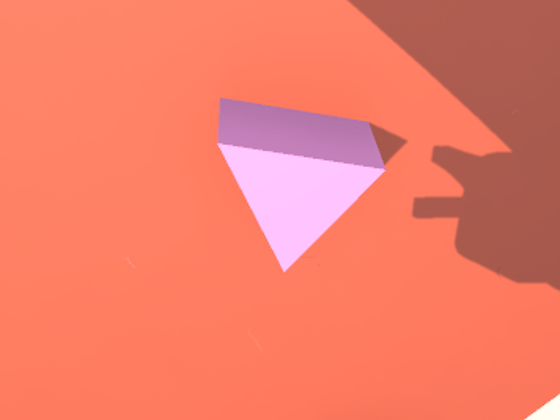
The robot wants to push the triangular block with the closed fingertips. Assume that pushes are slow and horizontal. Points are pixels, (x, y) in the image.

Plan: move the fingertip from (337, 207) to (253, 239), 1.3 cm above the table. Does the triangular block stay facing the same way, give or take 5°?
No
